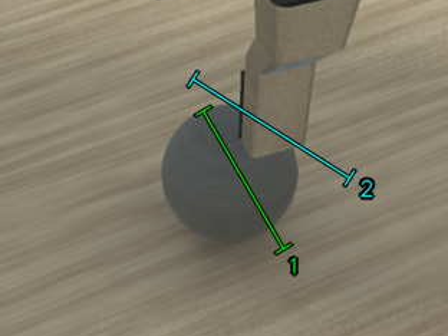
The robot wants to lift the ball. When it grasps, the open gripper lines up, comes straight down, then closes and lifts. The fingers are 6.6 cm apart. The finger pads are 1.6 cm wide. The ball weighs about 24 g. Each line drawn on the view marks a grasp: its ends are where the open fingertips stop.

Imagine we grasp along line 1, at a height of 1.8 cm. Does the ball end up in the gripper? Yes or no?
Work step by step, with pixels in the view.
Open fingertips: (203, 111) and (283, 248)
Way in: clear.
The fingers overlap it by 2.5 cm from their tips.
Width at the pads: 4.1 cm
Once gripped, the pads press on it head-on.
Weight: about 24 g
Center of mass: (229, 173), 0.4 cm horizontally from the middle of where it's gripped
The pads can hold that.
Answer: Yes
